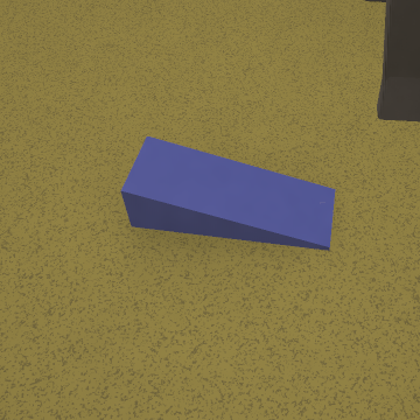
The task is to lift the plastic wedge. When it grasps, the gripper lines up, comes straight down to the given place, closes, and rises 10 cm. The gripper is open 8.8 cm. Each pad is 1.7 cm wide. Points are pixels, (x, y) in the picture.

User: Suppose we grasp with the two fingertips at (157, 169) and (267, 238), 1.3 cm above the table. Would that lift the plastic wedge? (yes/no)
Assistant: no
